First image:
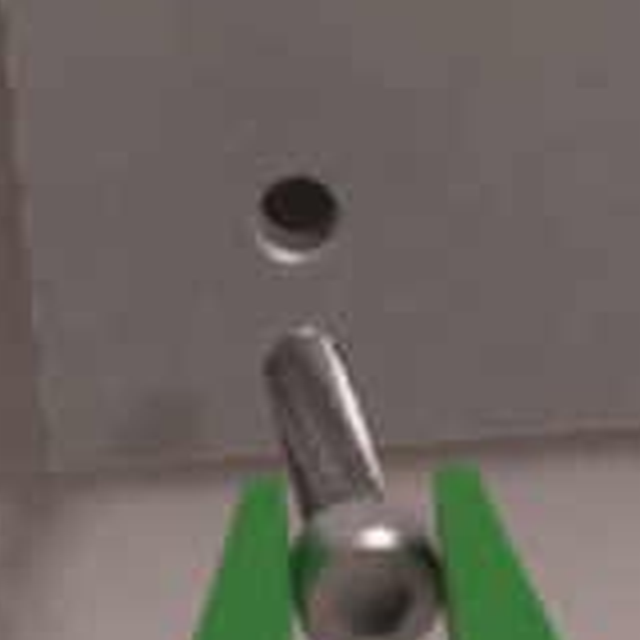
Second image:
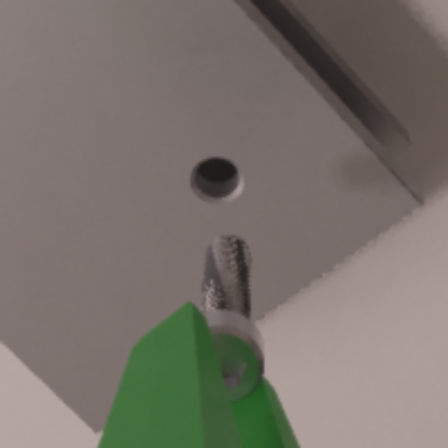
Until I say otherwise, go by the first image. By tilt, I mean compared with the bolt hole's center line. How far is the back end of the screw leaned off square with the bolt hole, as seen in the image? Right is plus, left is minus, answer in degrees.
7°

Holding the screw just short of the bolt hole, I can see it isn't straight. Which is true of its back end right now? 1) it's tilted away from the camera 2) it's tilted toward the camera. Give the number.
1

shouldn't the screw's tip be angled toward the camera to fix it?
no

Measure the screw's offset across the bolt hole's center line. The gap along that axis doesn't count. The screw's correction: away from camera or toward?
Toward the camera.

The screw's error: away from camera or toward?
Away from the camera.
